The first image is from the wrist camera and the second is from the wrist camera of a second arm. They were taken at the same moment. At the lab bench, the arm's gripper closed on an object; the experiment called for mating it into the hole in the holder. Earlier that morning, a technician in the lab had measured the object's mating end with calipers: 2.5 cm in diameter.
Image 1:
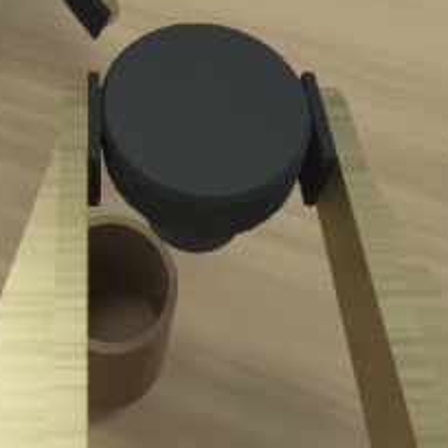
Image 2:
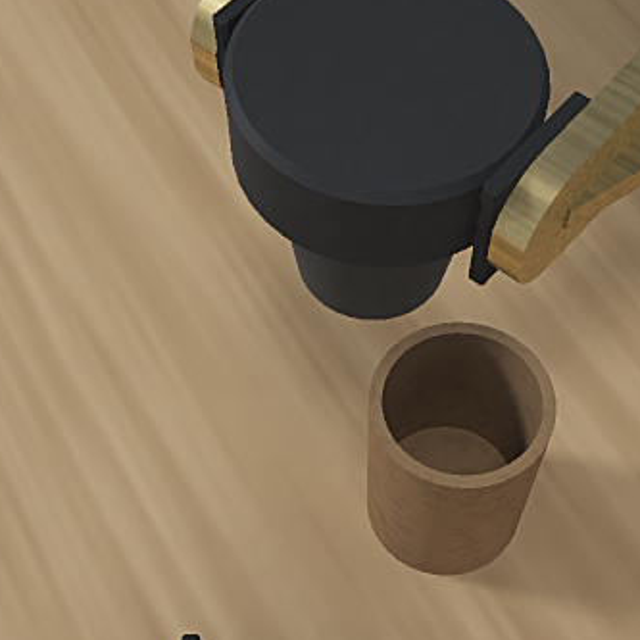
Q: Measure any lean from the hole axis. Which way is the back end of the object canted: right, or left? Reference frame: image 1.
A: It's canted left.

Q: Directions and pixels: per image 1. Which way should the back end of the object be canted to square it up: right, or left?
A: It should be canted right.

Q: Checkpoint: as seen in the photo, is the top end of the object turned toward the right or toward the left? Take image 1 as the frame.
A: left

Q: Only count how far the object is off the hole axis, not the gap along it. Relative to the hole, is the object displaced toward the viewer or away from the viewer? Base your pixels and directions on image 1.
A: Away from the viewer

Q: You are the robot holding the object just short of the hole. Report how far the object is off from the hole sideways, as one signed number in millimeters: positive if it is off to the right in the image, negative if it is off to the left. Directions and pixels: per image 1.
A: +14.7 mm

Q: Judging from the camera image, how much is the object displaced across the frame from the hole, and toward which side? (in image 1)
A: 14.7 mm toward the right
